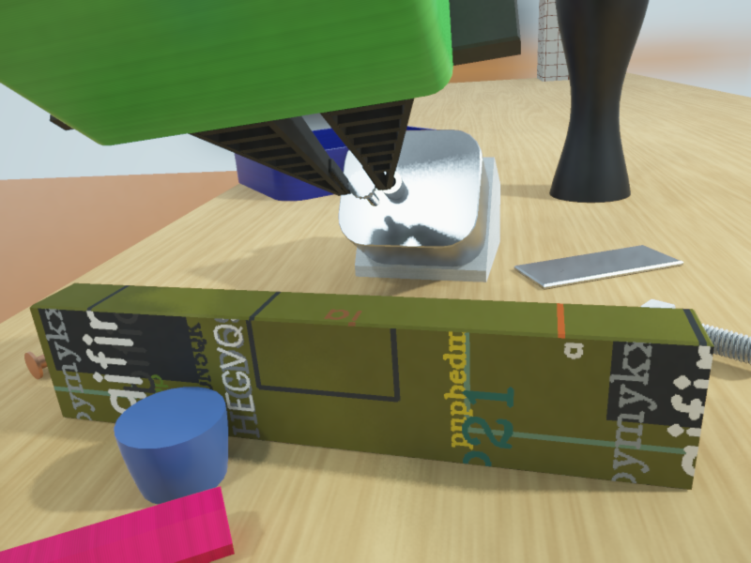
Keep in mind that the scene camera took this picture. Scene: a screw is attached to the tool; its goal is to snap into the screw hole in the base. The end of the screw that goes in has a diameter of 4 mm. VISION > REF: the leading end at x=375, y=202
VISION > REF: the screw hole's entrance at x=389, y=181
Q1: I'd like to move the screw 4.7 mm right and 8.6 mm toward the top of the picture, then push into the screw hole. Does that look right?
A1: Yes. It's already straight, so go ahead.

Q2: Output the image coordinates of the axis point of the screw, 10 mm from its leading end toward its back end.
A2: x=367, y=192

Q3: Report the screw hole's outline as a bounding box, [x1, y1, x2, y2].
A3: [383, 175, 396, 188]

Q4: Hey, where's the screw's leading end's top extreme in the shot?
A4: x=375, y=196

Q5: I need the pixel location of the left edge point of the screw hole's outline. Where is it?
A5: x=383, y=182

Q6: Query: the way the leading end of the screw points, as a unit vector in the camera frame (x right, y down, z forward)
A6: [0.25, 0.21, 0.94]

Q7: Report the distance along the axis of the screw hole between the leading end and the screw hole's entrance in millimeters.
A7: 3.3 mm

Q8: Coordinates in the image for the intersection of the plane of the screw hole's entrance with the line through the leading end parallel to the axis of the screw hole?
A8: x=377, y=205

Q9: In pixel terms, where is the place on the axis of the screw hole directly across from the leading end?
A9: x=387, y=178
